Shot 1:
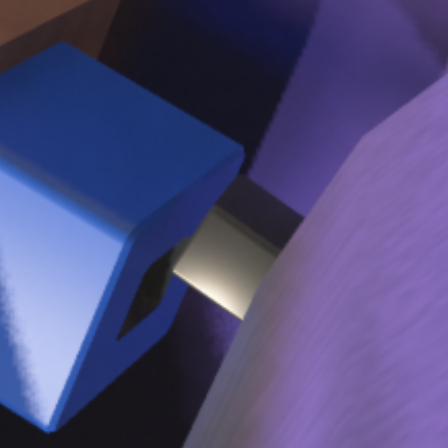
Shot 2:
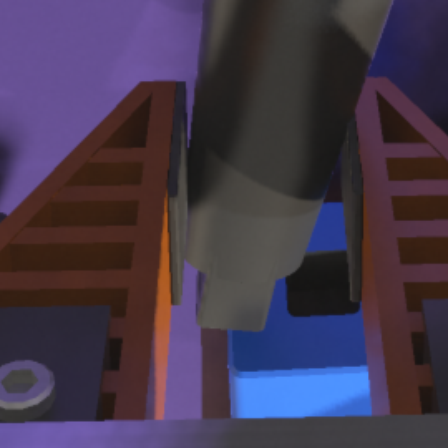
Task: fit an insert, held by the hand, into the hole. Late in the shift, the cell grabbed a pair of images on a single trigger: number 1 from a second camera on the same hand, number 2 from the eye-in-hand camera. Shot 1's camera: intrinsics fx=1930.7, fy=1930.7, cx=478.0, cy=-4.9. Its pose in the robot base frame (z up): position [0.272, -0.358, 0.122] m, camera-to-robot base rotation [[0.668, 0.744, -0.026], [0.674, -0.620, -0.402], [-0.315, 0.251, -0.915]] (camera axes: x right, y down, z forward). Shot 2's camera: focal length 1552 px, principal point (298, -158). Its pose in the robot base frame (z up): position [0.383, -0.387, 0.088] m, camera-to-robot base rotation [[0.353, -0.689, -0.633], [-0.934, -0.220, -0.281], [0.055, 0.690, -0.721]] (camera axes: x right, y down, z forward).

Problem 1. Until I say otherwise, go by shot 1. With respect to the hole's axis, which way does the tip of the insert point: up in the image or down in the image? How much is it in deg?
up, 4°
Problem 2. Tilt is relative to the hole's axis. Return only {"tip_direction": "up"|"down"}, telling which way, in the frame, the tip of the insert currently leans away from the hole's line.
{"tip_direction": "up"}
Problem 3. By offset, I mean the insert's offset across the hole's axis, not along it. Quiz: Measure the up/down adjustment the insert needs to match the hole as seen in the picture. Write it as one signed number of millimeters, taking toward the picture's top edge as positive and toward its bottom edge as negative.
-5 mm
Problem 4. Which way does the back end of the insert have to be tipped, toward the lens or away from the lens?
Toward the lens
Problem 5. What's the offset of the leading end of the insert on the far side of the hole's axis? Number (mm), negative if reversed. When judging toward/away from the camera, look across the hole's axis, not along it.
-7
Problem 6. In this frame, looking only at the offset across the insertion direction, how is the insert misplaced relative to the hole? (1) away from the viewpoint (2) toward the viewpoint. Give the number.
2
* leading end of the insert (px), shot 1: (204, 220)
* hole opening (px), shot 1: (153, 287)
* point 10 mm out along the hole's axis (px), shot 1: (278, 363)
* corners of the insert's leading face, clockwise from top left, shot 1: (242, 169), (196, 235), (165, 273), (212, 205)
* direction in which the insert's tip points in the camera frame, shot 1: [-0.82, -0.58, -0.01]
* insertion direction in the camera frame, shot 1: [-0.86, -0.48, 0.16]
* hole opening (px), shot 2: (322, 282)
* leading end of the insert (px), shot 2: (230, 302)
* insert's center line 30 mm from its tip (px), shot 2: (285, 54)
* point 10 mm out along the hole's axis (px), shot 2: (323, 220)
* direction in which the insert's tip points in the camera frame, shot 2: [-0.16, 0.80, 0.58]
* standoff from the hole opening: 2 mm
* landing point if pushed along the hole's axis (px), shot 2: (230, 314)
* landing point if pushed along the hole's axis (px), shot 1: (176, 203)
